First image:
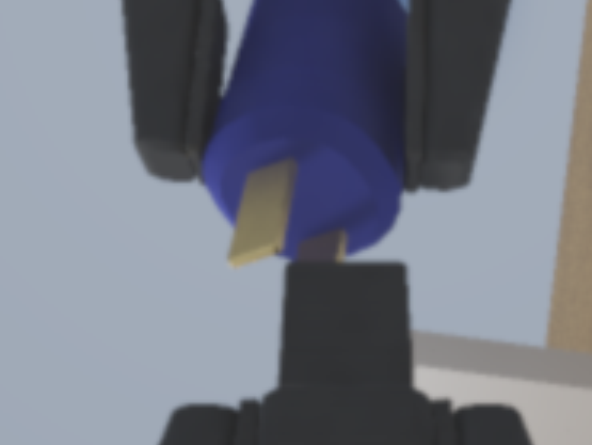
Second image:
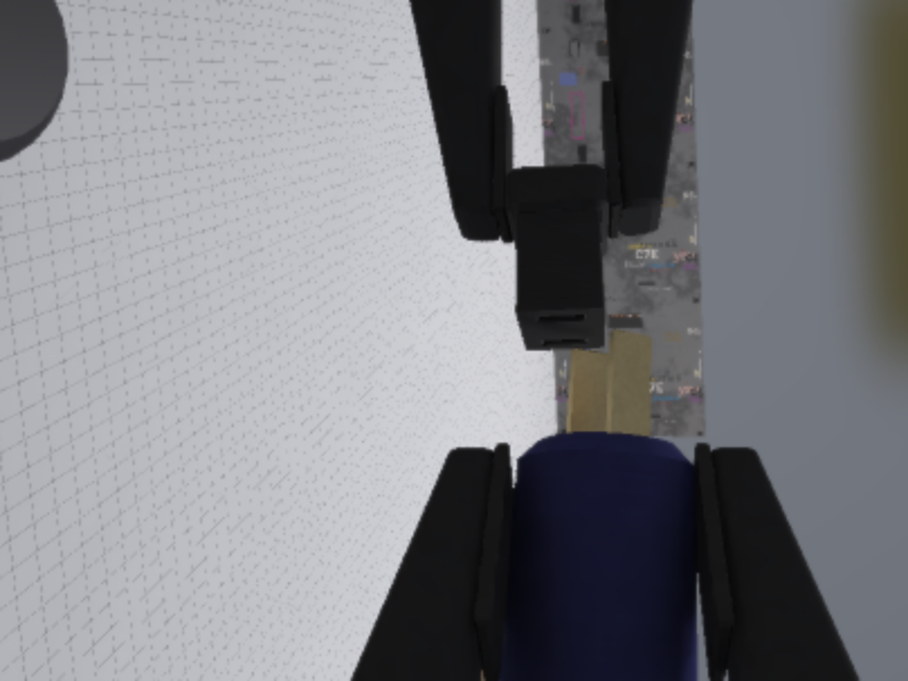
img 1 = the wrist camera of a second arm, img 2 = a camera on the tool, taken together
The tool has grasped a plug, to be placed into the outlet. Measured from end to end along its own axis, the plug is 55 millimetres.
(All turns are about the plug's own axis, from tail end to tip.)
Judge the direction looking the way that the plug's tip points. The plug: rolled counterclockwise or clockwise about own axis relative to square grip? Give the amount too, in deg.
Clockwise, 28.9 degrees
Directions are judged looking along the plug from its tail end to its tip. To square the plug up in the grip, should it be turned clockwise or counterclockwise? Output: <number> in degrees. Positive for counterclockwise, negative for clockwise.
28.9
